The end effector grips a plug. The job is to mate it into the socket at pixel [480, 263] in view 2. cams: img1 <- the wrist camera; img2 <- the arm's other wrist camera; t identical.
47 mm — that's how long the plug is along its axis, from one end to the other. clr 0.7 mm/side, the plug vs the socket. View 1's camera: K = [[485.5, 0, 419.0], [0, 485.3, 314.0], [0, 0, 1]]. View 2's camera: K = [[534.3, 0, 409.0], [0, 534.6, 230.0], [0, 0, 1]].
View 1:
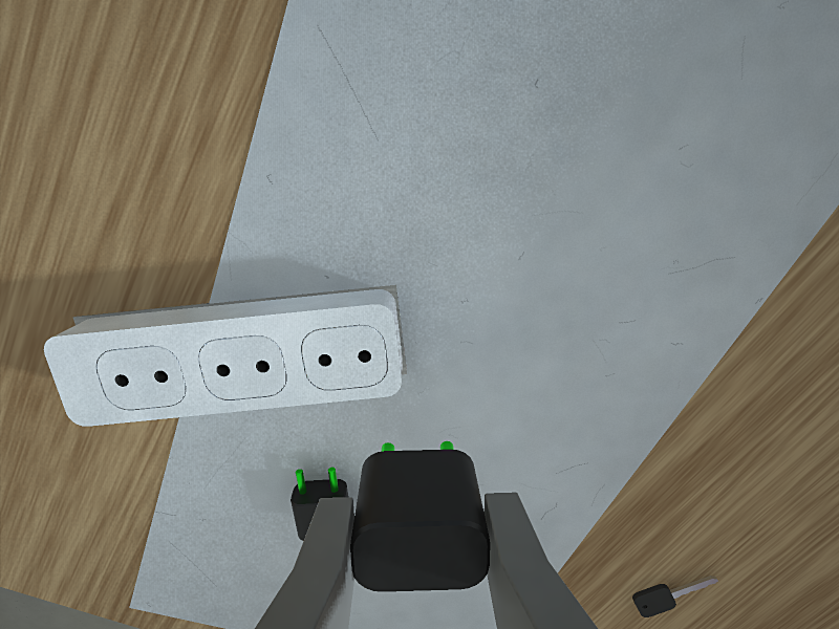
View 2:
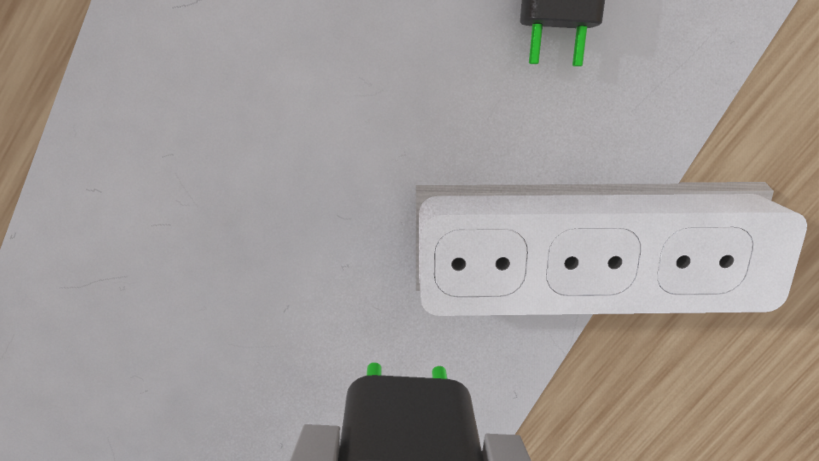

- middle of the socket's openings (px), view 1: [344, 358]
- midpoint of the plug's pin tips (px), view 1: [417, 446]
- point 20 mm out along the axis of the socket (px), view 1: [339, 376]
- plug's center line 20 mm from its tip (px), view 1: [418, 486]
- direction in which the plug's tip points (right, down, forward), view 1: [-0.02, -0.30, 0.95]
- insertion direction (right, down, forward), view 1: [-0.02, -0.31, 0.95]
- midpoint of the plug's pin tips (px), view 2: [406, 369]
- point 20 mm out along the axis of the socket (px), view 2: [488, 284]
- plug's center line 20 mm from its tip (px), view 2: [408, 415]
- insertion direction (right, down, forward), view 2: [-0.02, -0.36, 0.93]
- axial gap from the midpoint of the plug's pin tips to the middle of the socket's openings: 77 mm
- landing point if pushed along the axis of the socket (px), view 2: [403, 261]
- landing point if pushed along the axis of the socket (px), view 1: [414, 354]
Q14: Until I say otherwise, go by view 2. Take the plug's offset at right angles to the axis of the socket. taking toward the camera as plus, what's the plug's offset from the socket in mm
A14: +8 mm
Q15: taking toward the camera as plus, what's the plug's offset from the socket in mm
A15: +8 mm
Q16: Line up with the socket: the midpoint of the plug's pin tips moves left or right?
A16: right
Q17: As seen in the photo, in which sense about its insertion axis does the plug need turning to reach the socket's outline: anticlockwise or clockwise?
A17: anticlockwise
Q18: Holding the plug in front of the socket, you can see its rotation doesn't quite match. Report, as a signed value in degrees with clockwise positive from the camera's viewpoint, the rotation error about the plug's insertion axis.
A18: +5 degrees
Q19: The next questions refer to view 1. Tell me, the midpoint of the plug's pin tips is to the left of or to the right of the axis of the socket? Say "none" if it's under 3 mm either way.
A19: right
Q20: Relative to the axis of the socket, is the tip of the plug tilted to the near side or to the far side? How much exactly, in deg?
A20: 0°
